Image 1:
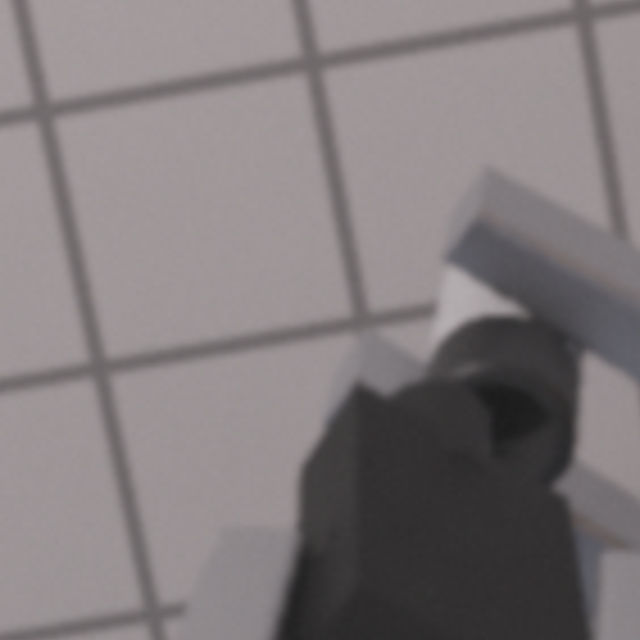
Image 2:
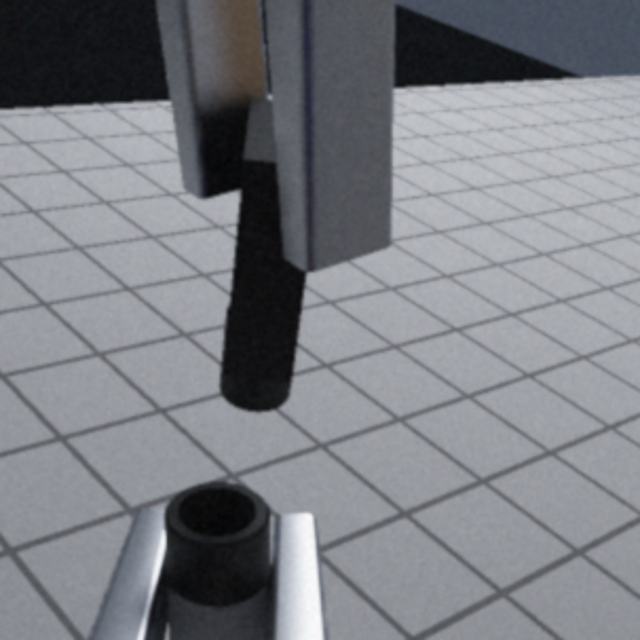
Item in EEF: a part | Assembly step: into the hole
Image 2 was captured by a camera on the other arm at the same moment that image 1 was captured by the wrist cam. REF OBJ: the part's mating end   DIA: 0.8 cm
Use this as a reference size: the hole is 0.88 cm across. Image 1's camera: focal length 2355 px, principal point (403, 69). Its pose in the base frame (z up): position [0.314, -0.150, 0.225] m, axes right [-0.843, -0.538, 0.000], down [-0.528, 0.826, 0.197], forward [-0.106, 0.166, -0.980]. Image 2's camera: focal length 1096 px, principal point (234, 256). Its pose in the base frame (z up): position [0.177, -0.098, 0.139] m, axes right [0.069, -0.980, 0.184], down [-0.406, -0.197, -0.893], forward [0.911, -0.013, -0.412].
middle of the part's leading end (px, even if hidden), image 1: (431, 430)
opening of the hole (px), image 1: (496, 437)
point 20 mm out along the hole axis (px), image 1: (474, 592)
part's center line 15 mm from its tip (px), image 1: (438, 544)
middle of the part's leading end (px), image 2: (254, 391)
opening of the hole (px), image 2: (217, 511)
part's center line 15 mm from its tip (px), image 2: (267, 275)
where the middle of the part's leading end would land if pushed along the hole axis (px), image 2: (254, 476)
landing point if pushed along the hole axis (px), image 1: (446, 350)

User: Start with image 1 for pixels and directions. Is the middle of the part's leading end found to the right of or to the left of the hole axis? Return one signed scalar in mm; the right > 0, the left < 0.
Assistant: -4.5

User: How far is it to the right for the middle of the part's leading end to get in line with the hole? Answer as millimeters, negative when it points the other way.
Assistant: 4.5

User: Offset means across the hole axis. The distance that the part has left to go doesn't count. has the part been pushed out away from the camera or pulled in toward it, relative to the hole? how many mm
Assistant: pulled in toward the camera, 6.3 mm

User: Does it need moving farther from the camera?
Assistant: Yes.

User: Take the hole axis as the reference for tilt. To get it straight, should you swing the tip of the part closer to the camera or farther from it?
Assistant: closer

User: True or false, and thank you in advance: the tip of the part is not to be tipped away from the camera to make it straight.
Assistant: True
